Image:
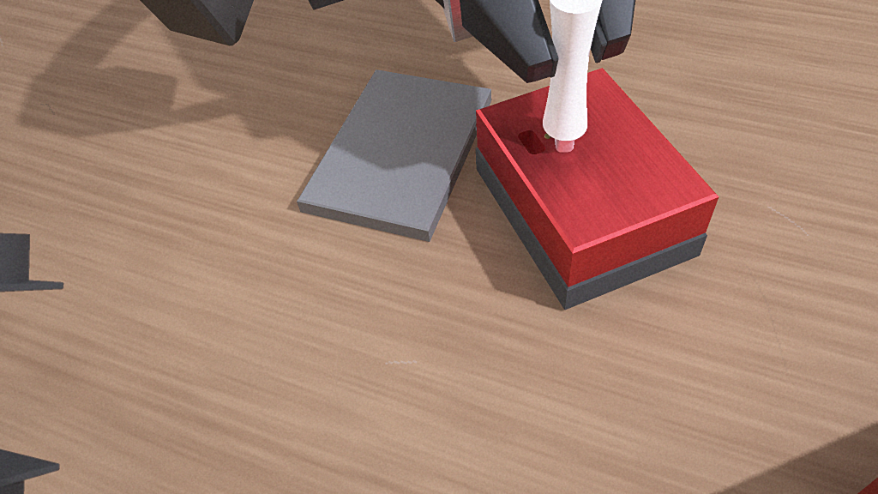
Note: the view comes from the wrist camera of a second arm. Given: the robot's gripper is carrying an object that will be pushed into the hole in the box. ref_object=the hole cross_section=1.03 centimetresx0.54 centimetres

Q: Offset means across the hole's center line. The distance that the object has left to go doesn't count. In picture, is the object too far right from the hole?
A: Yes

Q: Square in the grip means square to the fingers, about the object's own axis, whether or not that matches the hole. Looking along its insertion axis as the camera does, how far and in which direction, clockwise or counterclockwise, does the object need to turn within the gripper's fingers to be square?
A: It needs to turn 13° counterclockwise in the fingers.

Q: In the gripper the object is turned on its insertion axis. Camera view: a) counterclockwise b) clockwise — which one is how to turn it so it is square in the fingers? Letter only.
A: a

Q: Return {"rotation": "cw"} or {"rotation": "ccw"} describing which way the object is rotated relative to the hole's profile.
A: {"rotation": "cw"}
